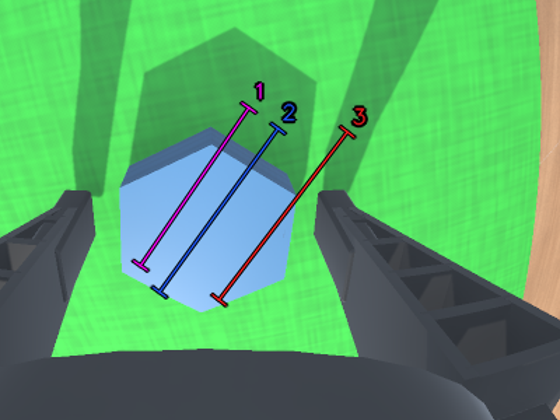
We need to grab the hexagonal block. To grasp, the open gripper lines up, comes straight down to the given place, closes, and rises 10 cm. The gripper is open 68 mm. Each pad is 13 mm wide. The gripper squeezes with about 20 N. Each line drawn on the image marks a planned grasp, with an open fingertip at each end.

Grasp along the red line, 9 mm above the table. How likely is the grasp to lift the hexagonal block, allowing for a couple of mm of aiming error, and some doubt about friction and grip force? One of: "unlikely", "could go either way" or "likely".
unlikely
